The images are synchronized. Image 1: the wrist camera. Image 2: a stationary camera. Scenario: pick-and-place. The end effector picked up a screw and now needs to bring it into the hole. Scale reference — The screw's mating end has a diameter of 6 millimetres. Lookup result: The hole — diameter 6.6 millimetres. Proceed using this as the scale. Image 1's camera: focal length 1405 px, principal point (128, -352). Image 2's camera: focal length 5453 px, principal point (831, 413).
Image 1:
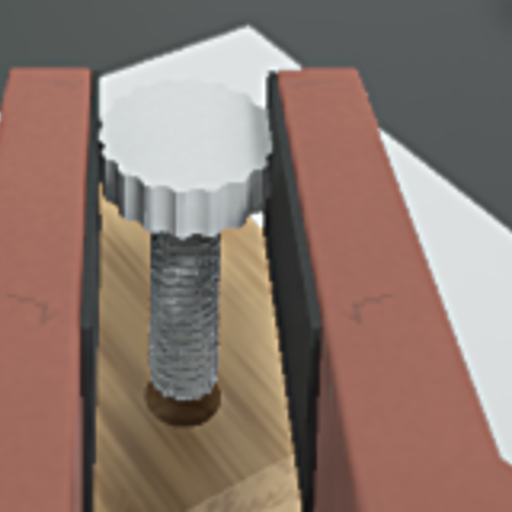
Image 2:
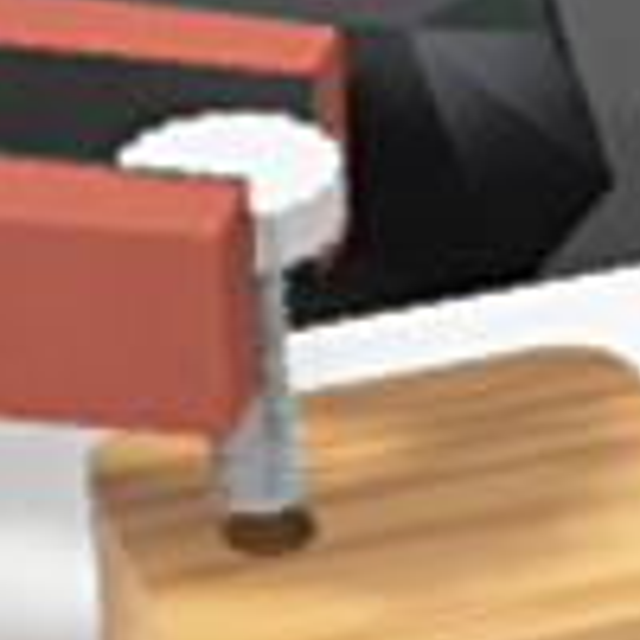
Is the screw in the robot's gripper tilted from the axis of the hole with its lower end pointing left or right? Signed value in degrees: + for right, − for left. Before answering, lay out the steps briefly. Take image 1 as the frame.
Lower end at (183, 374)
20 mm back along its center line: (186, 177)
If it were straight, that would be at (186, 173)
The difference has a component of 0.4 px right
At about 12.36 px/mm, that's 0.4 / 12.36 = 0.0 mm
Its top leans asin(0.0 / 20) = 0° that way
Answer: 0

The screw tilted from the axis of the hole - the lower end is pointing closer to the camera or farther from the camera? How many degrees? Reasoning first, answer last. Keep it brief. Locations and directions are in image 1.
If it were straight, the screw would be seen about 46° from end-on
It's seen about 45° from end-on
Its top leans 46 - 45 = 1° closer to the camera, so its lower end points farther from the camera
Answer: 1° farther

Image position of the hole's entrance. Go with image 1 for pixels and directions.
(182, 396)

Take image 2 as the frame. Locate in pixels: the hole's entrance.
(269, 530)

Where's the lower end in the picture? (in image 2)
(258, 491)

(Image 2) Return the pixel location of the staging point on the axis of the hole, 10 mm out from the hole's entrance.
(260, 401)

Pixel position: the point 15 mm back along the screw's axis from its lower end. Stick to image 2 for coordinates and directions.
(238, 294)

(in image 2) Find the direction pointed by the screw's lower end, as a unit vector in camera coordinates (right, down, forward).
[0.03, 0.86, 0.51]

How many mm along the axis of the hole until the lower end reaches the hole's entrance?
2.9 mm

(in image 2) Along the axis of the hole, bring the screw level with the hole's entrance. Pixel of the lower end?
(260, 529)

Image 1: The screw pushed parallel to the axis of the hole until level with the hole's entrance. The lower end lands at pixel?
(182, 402)

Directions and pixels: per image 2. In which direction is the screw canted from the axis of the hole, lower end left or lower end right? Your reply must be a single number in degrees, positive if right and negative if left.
1

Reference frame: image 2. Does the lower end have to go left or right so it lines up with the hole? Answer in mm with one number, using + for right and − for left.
0.6

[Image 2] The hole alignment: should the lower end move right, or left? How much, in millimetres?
0.6 mm right
